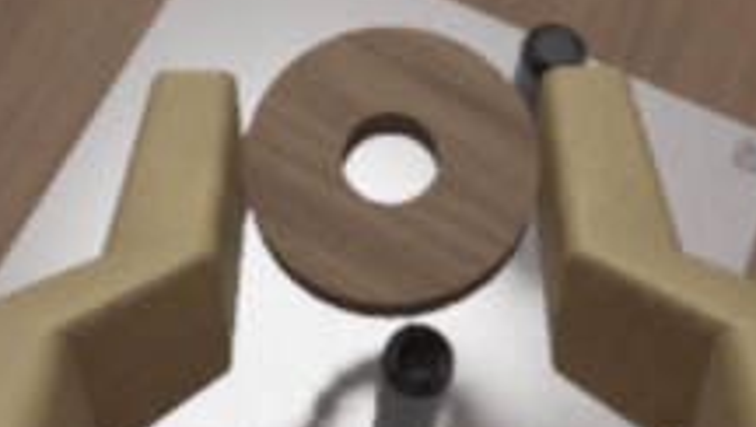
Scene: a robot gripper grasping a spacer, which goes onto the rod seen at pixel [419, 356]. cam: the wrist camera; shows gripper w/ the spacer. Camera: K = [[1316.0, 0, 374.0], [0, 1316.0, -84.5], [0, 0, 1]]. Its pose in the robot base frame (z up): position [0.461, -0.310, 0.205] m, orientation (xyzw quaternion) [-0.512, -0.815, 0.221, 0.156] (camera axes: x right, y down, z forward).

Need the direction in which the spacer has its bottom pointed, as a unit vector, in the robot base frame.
[0.02, 0.06, -1.00]
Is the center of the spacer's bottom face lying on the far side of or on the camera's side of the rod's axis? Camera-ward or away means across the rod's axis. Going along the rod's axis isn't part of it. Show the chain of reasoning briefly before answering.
Bottom at (390, 178), rod at (419, 356)
Gap along the axis ≈ 10.0 mm
Pushed straight on, it lands at (387, 208)
Its miss has a component of 139.3 px away from the camera
Scale that way ≈ 8.89 px/mm
Offset = 139.3 / 8.89 = 15.7 mm
=> far side
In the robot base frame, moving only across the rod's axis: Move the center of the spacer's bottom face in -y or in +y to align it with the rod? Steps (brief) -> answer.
Move right ≈ 6.1 mm, along [-0.27, 0.96, 0.00]
Move away from the camera ≈ -15.7 mm, along [-0.96, -0.27, 0.00]
y: 6.1 × 0.96 + -15.7 × -0.27 = 10.1 mm
=> +y
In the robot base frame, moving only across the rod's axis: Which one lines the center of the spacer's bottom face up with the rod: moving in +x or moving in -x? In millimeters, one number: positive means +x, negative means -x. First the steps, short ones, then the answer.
Move right ≈ 6.1 mm, along [-0.27, 0.96, 0.00]
Move away from the camera ≈ -15.7 mm, along [-0.96, -0.27, 0.00]
x: 6.1 × -0.27 + -15.7 × -0.96 = 13.4 mm
=> 13.4
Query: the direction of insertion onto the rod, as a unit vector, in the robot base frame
[0.00, 0.00, -1.00]
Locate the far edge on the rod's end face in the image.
(422, 333)
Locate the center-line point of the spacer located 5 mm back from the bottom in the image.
(390, 159)
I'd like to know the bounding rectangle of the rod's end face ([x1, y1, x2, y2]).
[397, 333, 441, 378]
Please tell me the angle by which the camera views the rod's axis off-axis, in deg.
13 degrees
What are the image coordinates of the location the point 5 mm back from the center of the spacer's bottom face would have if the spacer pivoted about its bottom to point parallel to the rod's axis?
(392, 161)
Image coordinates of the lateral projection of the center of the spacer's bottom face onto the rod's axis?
(424, 333)
